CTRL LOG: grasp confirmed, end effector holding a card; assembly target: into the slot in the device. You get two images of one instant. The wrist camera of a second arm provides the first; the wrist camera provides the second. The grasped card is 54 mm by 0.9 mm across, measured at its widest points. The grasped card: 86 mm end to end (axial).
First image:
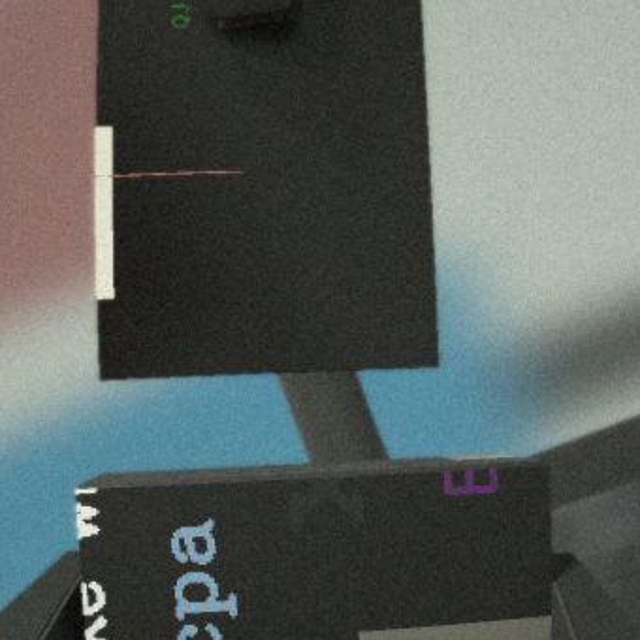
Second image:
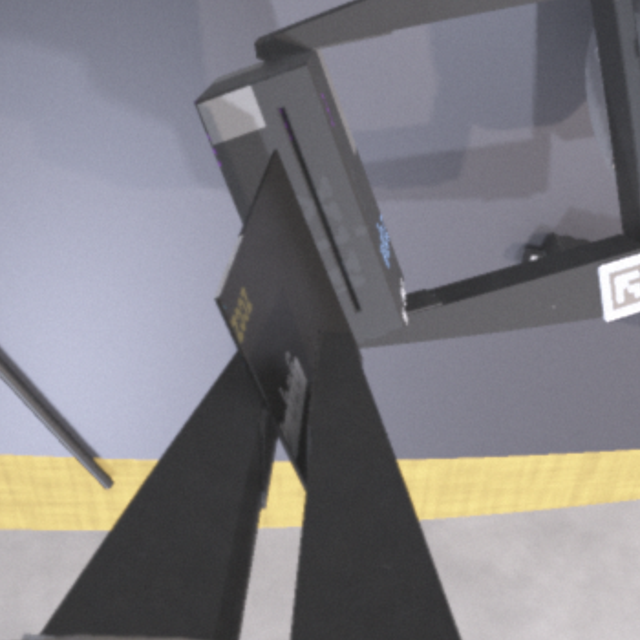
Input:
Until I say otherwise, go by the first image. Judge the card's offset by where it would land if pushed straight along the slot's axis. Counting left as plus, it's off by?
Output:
5.9 mm
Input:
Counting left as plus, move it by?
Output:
-5.9 mm
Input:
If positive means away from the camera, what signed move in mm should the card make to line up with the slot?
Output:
-1.1 mm
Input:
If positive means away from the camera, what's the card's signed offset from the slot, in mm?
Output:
+1.1 mm
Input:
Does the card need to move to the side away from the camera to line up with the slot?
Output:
No
